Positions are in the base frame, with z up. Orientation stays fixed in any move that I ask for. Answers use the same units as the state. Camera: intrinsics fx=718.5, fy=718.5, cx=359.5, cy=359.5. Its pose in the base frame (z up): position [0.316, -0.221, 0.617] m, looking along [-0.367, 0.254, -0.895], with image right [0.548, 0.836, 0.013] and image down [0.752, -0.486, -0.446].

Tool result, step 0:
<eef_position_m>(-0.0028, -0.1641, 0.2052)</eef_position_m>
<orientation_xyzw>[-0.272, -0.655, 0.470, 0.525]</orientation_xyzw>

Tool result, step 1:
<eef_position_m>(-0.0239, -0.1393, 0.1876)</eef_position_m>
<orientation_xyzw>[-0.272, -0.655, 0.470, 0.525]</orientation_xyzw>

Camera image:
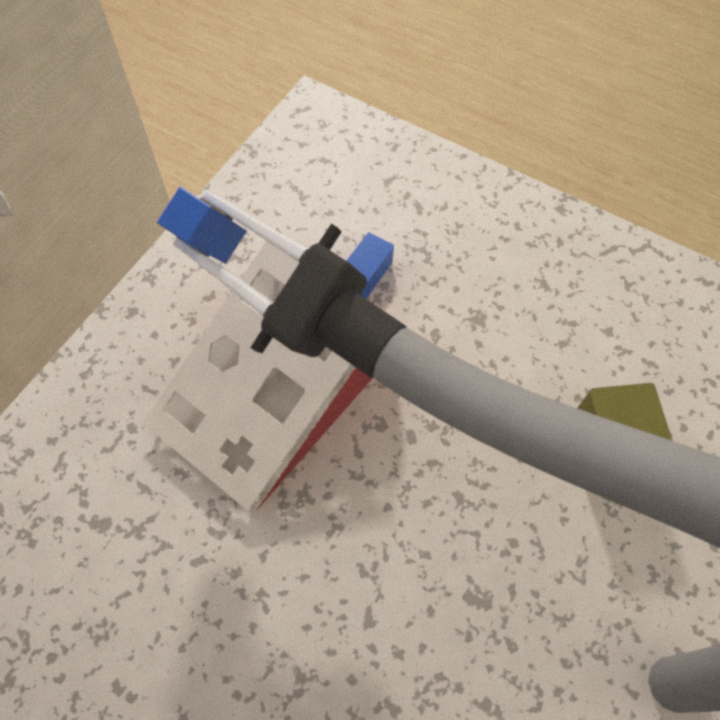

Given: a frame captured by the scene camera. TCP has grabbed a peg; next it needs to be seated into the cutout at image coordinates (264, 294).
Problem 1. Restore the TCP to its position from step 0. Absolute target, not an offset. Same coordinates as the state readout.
(-0.0028, -0.1641, 0.2052)

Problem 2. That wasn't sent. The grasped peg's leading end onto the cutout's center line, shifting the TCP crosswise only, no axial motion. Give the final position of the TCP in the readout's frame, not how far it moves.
(0.0034, -0.1502, 0.1787)

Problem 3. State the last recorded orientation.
[-0.272, -0.655, 0.470, 0.525]
